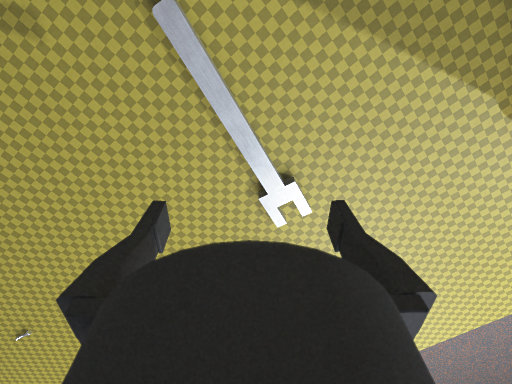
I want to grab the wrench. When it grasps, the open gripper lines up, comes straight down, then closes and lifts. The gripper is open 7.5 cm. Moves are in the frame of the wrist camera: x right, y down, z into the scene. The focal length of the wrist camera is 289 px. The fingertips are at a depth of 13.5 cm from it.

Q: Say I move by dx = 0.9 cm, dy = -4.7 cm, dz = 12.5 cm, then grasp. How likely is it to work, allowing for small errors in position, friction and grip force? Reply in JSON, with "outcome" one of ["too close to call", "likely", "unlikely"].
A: {"outcome": "likely"}

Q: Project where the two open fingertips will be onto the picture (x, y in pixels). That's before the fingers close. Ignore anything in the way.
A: (221, 152) and (304, 152)
